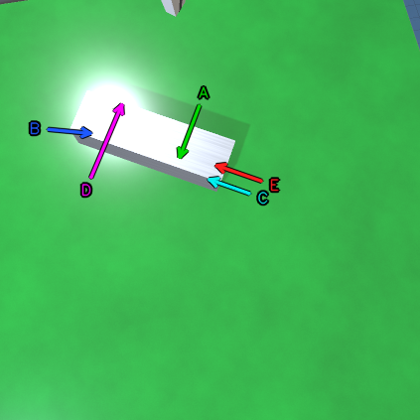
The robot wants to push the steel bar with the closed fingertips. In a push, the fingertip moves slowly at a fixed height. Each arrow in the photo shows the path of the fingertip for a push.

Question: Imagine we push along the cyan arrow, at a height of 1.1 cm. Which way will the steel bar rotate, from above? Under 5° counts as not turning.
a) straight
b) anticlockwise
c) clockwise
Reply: a
